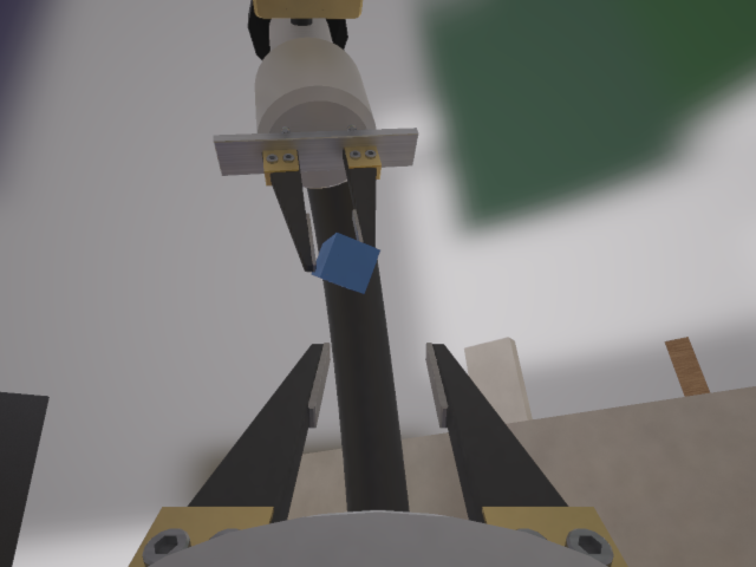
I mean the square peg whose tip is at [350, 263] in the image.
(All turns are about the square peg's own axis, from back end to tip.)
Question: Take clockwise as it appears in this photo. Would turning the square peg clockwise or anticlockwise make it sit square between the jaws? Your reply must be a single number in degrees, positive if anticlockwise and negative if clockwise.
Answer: 26
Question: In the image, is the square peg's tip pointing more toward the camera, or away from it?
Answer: toward
